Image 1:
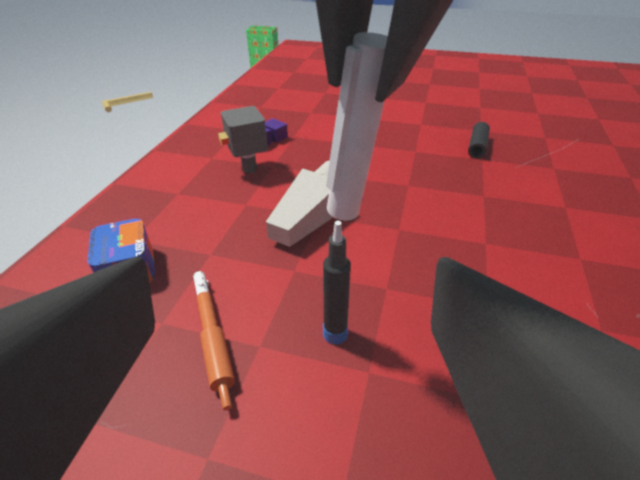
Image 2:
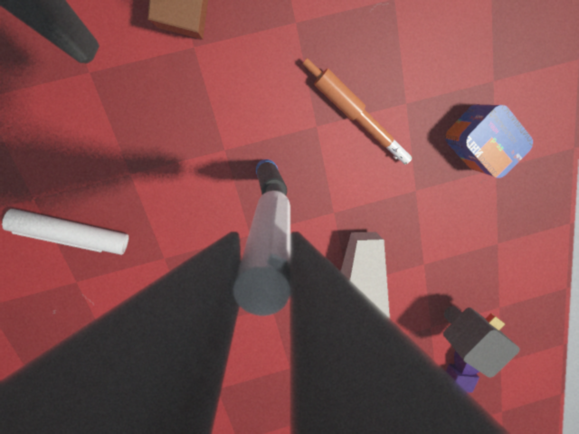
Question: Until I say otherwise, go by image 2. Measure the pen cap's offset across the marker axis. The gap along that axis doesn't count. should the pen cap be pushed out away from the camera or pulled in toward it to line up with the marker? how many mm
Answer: pushed out away from the camera, 3 mm

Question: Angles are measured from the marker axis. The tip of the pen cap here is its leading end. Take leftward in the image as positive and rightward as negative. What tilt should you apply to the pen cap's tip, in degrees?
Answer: 7°

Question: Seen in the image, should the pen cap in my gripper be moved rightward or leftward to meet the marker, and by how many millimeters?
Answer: Rightward, 2 mm

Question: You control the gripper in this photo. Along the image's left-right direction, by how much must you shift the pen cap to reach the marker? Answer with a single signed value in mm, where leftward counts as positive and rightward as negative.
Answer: -2 mm

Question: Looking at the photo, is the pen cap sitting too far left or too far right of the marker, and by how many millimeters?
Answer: Too far left, 2 mm
